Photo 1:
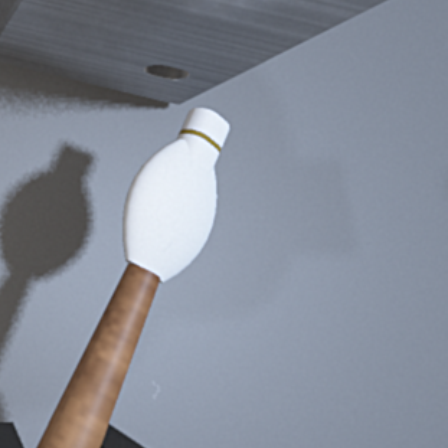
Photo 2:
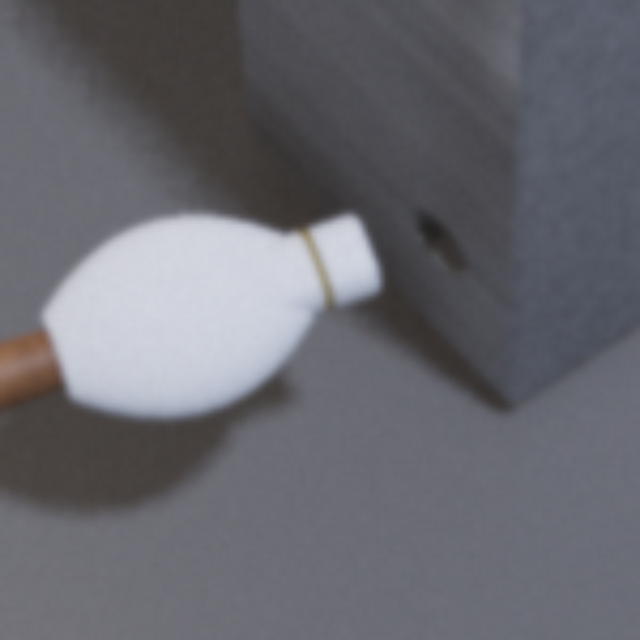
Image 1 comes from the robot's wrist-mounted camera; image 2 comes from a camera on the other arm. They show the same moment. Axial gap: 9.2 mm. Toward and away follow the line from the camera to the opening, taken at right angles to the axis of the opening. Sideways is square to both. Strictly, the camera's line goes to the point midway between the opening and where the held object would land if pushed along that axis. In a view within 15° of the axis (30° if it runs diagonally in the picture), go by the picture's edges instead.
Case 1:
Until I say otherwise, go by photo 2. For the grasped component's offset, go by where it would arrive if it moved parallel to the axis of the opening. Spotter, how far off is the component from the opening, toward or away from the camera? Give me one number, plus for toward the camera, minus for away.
+8.5 mm

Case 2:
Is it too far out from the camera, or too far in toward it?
Too far in toward the camera, 8.5 mm.

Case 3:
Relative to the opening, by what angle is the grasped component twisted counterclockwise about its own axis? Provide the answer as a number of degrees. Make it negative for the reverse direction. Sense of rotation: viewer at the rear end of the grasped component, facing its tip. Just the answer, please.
-22

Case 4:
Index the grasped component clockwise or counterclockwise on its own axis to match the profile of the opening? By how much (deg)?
22° counterclockwise
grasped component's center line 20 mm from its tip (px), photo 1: [154, 247]
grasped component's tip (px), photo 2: [364, 254]
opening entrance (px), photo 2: [440, 243]
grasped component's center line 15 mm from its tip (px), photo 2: [170, 319]
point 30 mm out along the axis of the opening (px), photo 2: [116, 442]
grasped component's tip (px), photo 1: [209, 118]
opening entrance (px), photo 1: [166, 72]

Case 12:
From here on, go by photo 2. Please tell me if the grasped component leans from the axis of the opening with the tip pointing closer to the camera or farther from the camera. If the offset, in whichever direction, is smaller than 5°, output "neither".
closer

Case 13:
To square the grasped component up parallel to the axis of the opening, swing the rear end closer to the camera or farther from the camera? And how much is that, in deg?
8° closer
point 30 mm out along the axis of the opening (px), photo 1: [140, 263]

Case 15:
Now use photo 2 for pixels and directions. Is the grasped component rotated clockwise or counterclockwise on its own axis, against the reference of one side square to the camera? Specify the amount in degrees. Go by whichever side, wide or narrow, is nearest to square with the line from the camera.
15° counterclockwise

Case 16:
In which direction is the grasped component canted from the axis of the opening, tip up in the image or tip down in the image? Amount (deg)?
13° down

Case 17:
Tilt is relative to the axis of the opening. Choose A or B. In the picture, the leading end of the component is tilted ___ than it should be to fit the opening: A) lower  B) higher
A
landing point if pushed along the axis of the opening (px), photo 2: [463, 193]
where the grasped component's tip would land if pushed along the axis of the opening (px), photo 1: [216, 57]

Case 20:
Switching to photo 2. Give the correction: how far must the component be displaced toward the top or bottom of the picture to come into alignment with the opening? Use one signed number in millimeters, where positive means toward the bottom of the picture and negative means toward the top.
+2.2 mm

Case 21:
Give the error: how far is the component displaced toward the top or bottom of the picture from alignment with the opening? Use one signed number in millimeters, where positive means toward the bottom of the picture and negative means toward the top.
-2.2 mm
